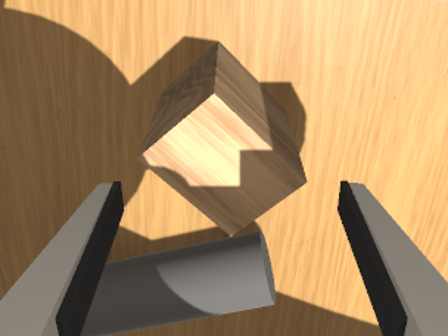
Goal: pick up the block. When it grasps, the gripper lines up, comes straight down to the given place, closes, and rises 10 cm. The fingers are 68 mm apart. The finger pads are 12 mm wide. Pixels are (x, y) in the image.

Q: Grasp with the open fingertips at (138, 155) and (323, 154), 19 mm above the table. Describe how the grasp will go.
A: It slips out as the fingers close.
